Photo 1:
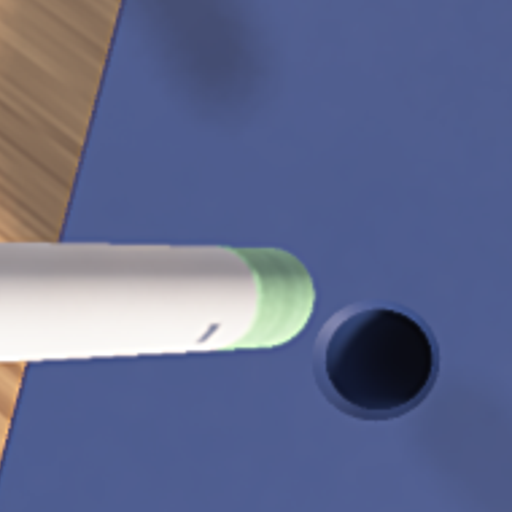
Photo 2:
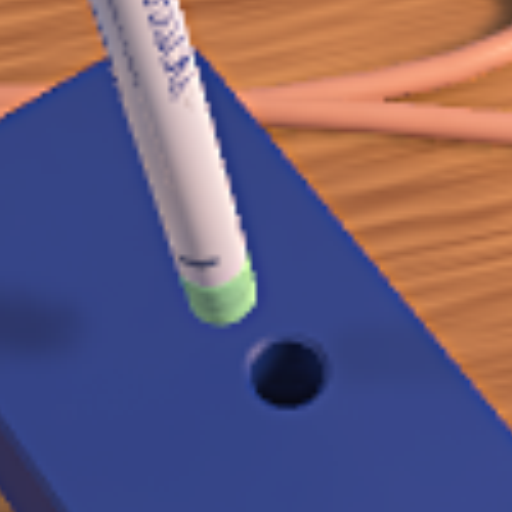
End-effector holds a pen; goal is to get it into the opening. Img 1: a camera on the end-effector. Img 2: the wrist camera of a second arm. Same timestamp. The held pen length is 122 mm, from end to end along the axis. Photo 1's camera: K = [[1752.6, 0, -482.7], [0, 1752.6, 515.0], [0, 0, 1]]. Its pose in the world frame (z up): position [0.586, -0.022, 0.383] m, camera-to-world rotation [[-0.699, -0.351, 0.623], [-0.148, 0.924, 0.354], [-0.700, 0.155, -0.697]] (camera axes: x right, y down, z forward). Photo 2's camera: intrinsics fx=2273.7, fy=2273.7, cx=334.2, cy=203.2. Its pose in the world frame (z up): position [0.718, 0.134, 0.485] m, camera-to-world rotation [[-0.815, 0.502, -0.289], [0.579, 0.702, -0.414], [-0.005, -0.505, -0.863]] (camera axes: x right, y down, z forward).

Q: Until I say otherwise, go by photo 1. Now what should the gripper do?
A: Swing the pen's rear end 4 degrees toward the bottom of the picture and 3 degrees nearer to the camera, pivoting on its leading end. Move the pen 8.3 mm toward the bottom of the picture and 1.7 mm nearer to the camera. Then slide it straight in.
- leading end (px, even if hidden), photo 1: (269, 297)
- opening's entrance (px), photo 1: (374, 360)
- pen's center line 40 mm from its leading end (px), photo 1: (37, 301)
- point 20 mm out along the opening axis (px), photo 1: (298, 380)
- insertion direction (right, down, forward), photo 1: [0.70, -0.15, 0.70]
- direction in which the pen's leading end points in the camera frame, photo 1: [0.75, -0.09, 0.66]
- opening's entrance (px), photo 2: (286, 370)
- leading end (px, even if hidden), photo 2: (223, 297)
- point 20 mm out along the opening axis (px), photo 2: (283, 304)
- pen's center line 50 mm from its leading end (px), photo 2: (164, 102)
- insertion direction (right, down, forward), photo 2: [0.00, 0.50, 0.86]
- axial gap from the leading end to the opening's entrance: 18.4 mm
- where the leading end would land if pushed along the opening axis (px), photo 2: (229, 357)
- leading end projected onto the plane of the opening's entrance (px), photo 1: (341, 285)
